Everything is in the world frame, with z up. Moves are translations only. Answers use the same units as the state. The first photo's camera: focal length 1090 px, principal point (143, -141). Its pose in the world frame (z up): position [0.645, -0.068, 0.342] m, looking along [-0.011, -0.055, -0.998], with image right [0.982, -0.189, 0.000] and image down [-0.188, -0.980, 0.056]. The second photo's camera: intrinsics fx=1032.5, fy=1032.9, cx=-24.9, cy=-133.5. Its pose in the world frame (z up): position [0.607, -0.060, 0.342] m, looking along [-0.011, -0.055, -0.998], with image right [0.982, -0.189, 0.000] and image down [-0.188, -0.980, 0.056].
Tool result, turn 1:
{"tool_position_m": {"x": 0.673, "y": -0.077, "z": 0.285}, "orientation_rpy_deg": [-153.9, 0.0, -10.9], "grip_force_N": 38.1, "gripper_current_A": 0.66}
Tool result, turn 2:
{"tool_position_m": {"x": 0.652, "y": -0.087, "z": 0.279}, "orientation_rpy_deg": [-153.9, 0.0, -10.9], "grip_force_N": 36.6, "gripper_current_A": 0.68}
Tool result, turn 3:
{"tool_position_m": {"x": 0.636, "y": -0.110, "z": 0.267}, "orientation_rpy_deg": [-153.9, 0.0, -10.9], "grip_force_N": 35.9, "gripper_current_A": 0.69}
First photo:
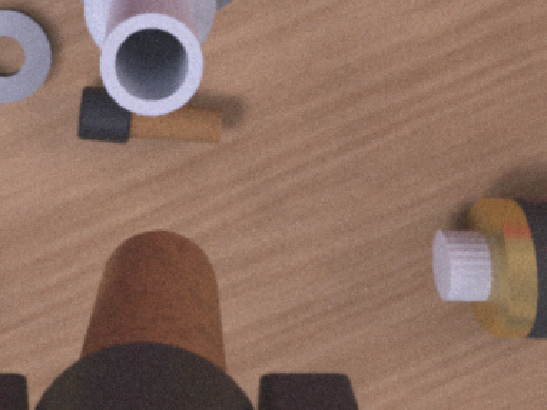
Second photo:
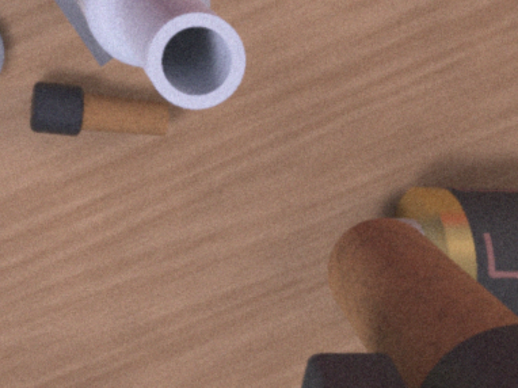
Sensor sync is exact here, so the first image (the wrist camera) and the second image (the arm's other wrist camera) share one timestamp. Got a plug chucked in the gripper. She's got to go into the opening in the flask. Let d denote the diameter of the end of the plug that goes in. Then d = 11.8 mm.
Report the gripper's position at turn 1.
{"x": 0.673, "y": -0.077, "z": 0.285}

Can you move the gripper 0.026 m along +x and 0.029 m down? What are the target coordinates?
{"x": 0.662, "y": -0.110, "z": 0.238}
